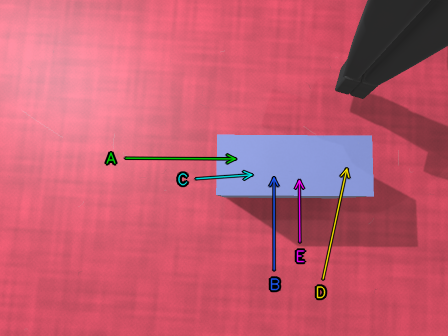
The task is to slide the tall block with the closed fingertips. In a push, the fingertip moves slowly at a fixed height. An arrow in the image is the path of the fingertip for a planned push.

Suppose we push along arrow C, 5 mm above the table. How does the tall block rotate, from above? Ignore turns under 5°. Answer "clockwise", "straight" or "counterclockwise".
straight
